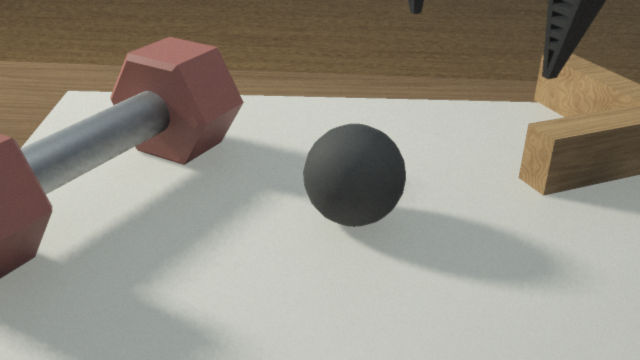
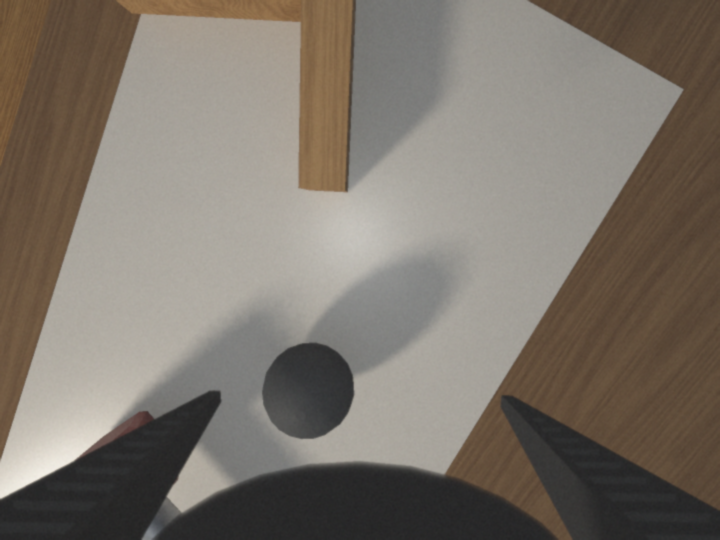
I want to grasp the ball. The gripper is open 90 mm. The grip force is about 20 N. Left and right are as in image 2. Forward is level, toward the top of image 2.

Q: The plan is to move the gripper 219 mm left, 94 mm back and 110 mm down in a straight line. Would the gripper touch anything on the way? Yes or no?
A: Yes
